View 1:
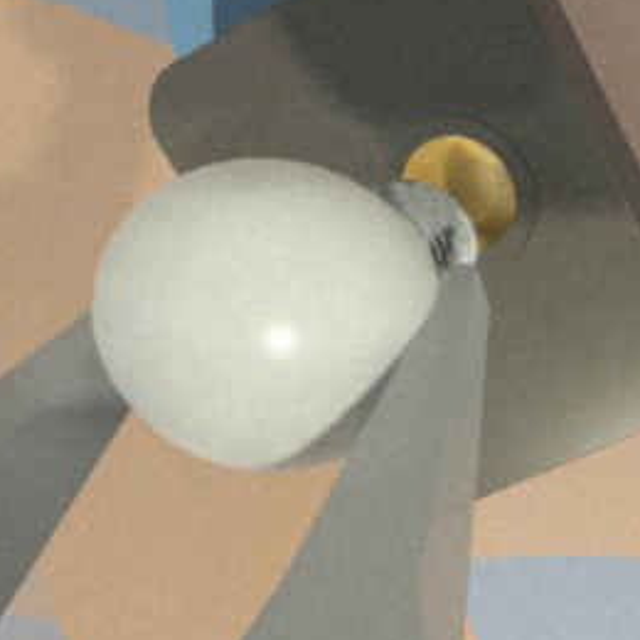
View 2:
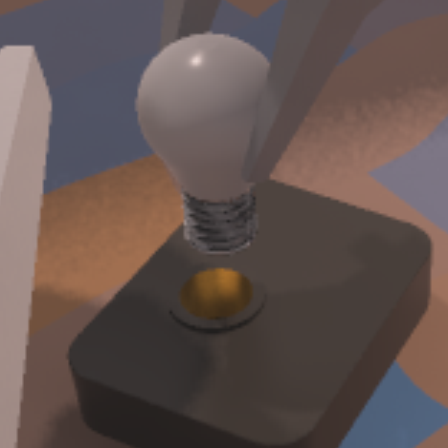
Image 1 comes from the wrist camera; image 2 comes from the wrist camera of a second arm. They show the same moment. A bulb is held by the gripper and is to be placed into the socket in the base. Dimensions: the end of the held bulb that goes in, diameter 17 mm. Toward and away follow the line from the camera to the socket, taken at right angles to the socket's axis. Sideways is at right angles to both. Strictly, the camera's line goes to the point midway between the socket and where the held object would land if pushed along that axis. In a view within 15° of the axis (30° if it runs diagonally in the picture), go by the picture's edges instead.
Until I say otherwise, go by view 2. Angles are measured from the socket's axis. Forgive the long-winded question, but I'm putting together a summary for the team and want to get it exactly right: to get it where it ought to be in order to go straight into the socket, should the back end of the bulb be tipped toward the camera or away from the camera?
Toward
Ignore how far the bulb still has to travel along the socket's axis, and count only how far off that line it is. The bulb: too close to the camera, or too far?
Too far
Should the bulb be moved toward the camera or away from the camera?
toward the camera
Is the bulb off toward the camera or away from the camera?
away from the camera
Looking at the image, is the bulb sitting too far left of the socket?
No
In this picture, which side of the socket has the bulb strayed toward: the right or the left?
It has strayed toward the right.
